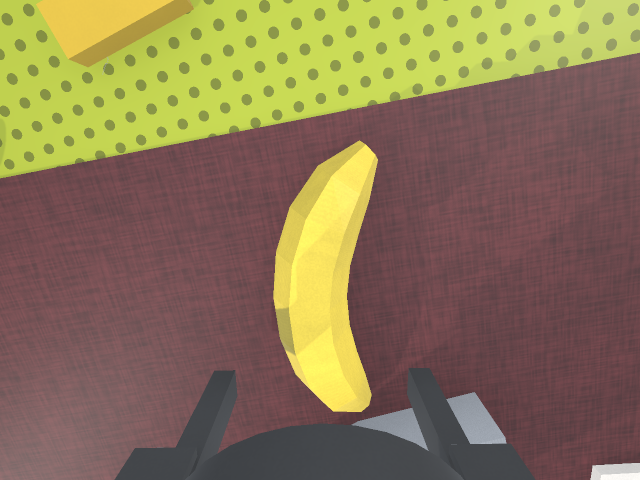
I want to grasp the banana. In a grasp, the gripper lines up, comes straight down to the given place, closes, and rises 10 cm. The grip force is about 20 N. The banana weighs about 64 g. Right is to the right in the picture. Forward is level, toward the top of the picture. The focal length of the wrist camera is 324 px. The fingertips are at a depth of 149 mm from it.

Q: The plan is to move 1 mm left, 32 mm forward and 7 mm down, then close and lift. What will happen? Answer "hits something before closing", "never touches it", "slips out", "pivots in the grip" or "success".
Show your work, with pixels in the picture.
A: Open fingertips: [233, 310] and [405, 308]
Their height above the table: 10 mm
Way in: clear.
The fingers overlap it by 18 mm from their tips.
Width at the pads: 33 mm
Once gripped, the pads press on it head-on.
Weight: about 64 g
Center of mass: [323, 295], 9 mm horizontally from the middle of where it's gripped
The pads can hold that.
Answer: success

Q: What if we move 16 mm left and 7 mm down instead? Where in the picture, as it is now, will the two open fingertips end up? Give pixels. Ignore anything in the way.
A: [206, 371] and [368, 369]
